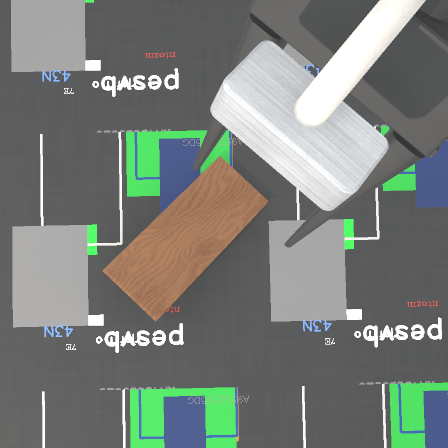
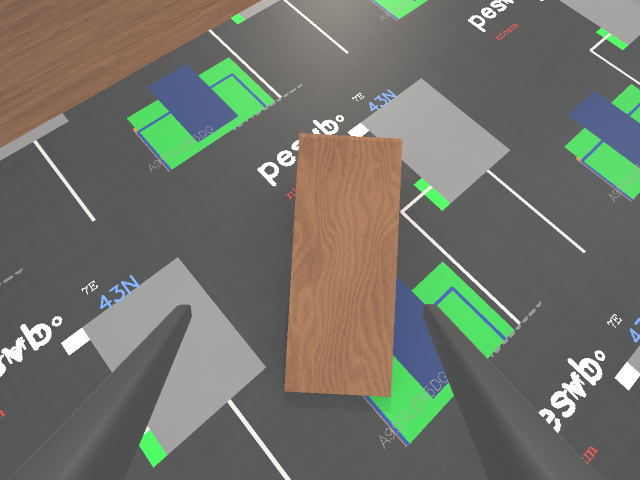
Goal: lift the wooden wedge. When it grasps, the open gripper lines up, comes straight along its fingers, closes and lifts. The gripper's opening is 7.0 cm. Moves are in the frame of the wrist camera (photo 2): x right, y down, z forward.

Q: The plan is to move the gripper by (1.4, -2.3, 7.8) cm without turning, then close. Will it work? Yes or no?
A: Yes

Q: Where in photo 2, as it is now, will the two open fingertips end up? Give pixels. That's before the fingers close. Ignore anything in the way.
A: (271, 237) and (410, 237)

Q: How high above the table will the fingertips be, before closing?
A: 1.7 cm

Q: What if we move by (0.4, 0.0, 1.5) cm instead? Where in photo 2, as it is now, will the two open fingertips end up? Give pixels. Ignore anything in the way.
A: (217, 303) and (423, 302)

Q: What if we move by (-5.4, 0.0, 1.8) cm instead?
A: (51, 301) and (254, 301)

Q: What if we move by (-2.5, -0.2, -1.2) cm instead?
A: (83, 312) and (341, 312)

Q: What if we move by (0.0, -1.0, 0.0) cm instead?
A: (191, 278) and (423, 278)
